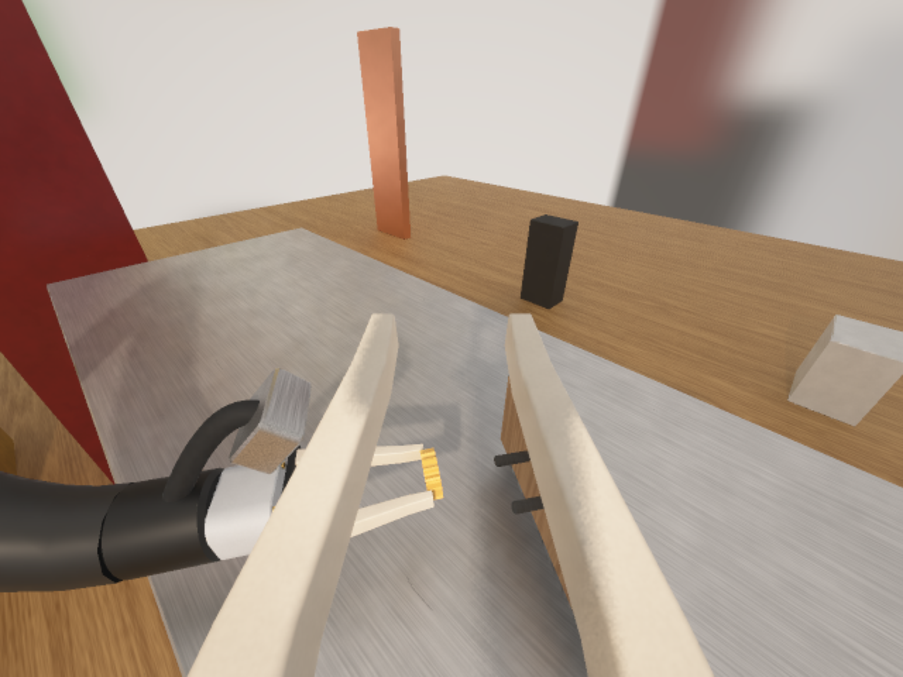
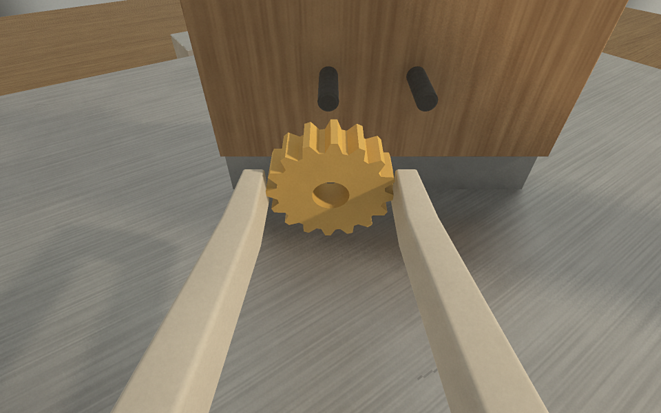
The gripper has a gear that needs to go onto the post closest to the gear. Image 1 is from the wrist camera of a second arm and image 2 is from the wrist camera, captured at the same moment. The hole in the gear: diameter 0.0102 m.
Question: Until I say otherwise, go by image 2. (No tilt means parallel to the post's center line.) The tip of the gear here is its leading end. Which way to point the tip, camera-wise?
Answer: Away from the camera.

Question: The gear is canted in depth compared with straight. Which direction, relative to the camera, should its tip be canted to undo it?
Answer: Away from the camera

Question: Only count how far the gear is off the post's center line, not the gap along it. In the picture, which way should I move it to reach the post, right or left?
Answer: left
